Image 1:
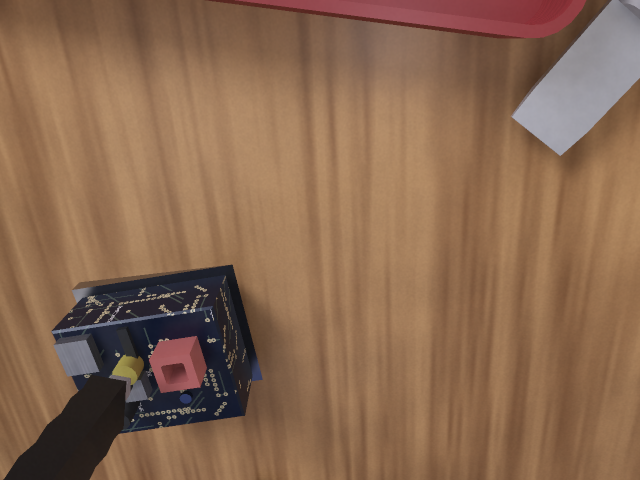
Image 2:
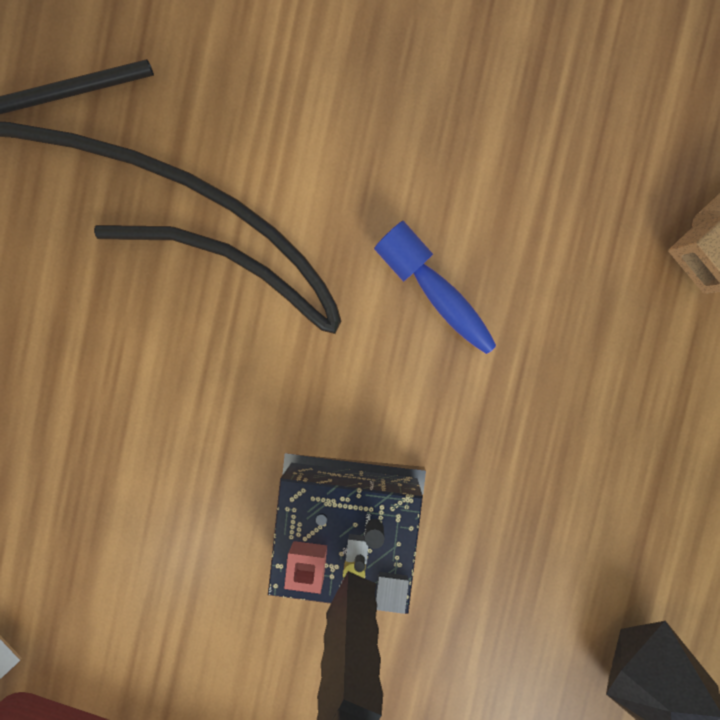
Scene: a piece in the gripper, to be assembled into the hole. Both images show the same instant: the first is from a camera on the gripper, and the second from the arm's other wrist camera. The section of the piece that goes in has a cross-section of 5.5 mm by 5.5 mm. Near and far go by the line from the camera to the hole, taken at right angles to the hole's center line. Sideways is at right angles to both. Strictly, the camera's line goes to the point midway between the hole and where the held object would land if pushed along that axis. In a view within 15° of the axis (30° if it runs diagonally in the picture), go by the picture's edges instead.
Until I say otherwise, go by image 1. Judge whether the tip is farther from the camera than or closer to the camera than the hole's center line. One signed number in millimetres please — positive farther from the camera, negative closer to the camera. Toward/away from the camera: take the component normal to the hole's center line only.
8.9

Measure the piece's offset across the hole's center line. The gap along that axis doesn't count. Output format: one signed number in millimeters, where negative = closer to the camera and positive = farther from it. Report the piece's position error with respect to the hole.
8.9

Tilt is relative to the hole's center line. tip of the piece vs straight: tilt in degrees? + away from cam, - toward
+2°

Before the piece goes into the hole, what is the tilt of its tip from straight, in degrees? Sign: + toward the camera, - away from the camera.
-2°

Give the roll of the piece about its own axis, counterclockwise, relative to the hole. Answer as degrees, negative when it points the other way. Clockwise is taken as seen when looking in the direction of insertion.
-20
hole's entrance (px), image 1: [175, 373]
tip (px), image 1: [120, 384]
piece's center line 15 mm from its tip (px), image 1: [91, 423]
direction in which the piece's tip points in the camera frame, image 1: [0.05, -0.29, 0.95]
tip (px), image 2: [351, 582]
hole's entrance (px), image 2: [304, 573]
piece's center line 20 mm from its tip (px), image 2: [350, 631]
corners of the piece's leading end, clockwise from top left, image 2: [346, 571], [363, 578], [355, 593], [339, 586]
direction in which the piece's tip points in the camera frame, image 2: [-0.01, -0.12, 0.99]
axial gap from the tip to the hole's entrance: 1.3 mm
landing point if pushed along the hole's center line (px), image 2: [351, 580]
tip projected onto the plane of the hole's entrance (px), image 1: [122, 381]

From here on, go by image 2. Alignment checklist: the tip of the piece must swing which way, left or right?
right

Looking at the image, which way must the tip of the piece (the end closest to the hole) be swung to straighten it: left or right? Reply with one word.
right
